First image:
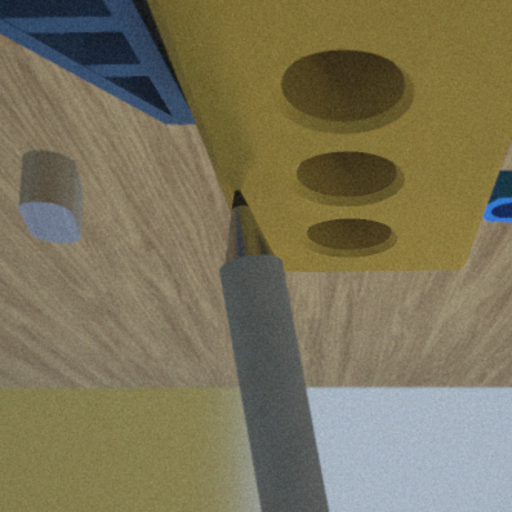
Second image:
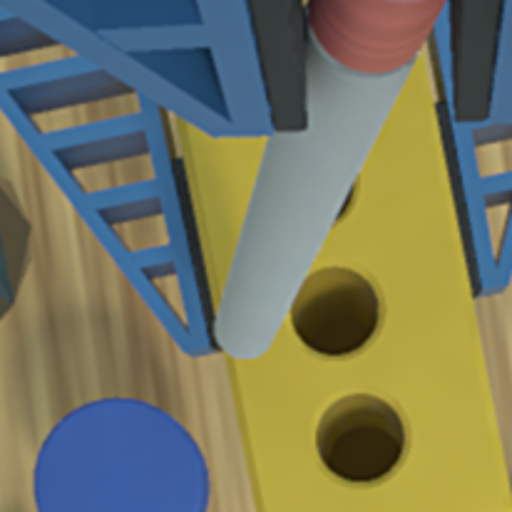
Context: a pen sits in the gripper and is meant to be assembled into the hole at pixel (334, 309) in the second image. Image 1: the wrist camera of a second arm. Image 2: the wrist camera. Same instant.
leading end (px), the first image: (237, 191)
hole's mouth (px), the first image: (346, 181)
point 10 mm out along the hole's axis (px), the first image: (347, 251)
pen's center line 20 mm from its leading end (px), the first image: (262, 330)
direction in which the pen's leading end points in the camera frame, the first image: [-0.19, -0.97, 0.14]
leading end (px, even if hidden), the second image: (238, 343)
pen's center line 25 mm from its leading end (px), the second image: (252, 308)
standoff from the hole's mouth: 0.2 mm
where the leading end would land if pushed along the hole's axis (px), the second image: (239, 343)
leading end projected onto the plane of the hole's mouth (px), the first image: (237, 189)

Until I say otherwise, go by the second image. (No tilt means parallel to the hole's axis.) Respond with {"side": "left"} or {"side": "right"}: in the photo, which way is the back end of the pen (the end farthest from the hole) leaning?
{"side": "right"}

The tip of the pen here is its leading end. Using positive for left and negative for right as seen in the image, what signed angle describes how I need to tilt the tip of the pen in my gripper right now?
-11°

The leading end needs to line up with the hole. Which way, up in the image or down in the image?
up

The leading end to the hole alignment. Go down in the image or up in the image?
up
